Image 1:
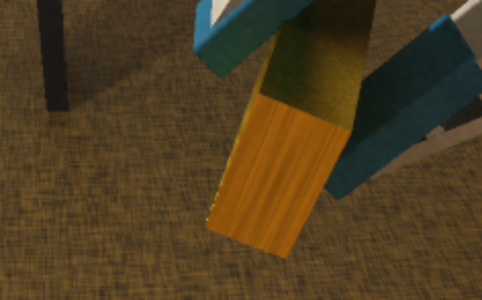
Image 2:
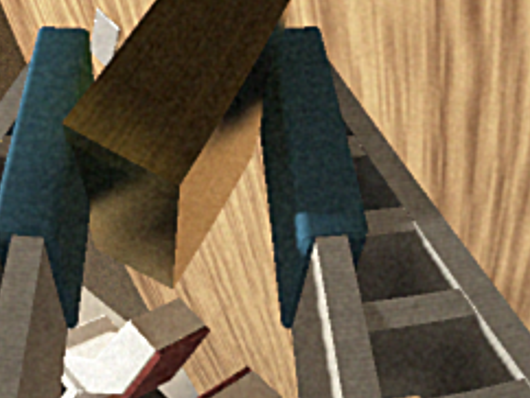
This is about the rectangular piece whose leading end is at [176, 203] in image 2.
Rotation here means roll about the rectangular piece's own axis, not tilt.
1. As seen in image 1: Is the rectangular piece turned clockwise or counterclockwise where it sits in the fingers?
Counterclockwise
